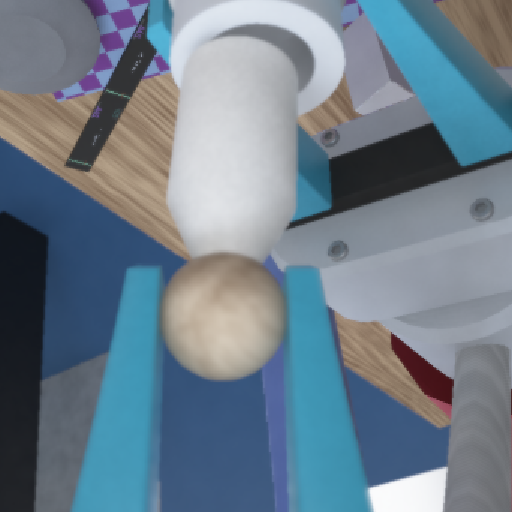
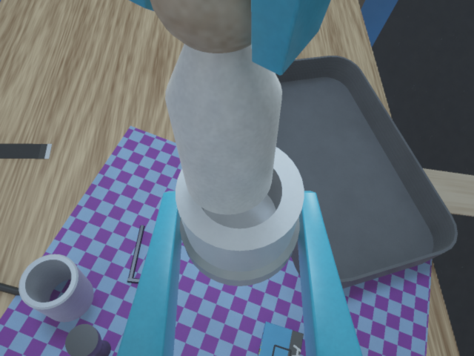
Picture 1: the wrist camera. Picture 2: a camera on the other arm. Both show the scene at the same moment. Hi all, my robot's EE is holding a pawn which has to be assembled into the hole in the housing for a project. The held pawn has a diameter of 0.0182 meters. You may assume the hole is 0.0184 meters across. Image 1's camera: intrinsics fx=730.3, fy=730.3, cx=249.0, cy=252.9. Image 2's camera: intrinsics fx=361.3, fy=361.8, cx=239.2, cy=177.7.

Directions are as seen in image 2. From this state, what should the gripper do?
Swing the pawn's back end 3° toward the camera, pivoting on its leading end. Shift the pawn 2.3 mm right and 1.5 mm toward the camera. Then guide it straight in.
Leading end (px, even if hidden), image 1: (240, 79)
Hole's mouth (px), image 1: (257, 67)
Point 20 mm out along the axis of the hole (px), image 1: (257, 170)
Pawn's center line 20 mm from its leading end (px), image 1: (233, 180)
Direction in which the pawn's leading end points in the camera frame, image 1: [0.04, -0.85, 0.53]
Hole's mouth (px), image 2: (239, 188)
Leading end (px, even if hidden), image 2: (228, 177)
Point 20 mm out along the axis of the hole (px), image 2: (239, 132)
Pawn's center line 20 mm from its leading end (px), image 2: (224, 111)
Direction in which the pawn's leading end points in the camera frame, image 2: [0.01, 0.55, 0.84]
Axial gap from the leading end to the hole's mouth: 2.4 mm
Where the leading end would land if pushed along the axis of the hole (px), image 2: (229, 183)
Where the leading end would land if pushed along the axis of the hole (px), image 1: (240, 67)
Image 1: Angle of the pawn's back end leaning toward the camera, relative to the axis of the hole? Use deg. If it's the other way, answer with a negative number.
2
